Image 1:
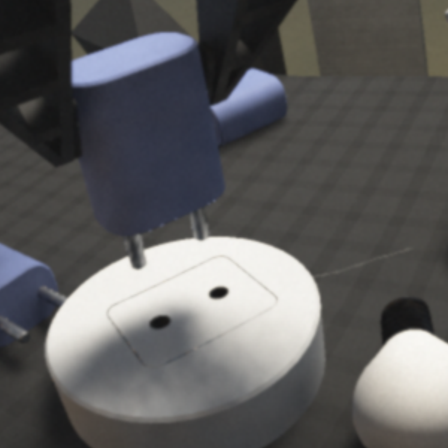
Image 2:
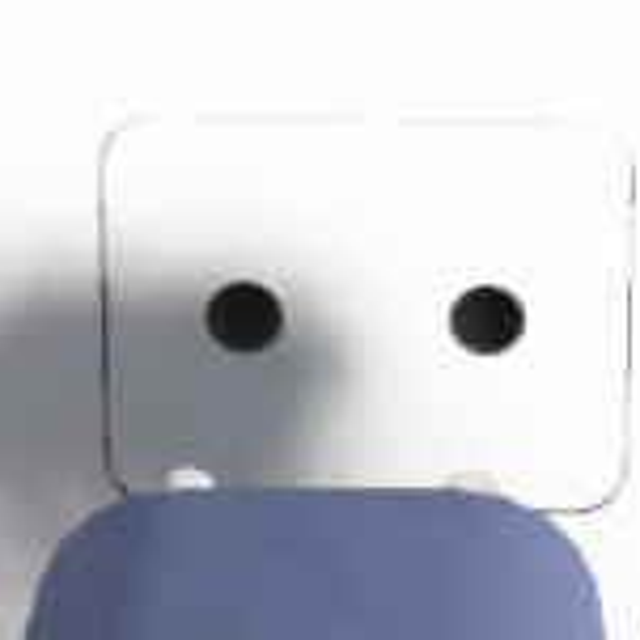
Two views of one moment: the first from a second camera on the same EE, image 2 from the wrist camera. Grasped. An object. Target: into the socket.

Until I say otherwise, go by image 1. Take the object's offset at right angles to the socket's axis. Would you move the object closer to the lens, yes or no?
No
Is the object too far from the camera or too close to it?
Too close to the camera, by 1.2 mm.
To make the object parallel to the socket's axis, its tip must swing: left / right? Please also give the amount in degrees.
right, 1°
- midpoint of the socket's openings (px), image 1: (189, 307)
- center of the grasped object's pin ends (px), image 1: (171, 251)
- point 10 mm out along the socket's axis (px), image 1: (183, 280)
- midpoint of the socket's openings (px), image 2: (365, 319)
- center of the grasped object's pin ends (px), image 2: (330, 493)
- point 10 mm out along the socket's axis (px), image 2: (360, 391)
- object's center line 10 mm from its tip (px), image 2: (324, 594)
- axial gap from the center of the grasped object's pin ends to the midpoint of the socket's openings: 21.0 mm
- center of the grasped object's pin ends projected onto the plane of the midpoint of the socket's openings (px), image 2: (346, 327)
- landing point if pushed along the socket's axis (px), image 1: (186, 310)
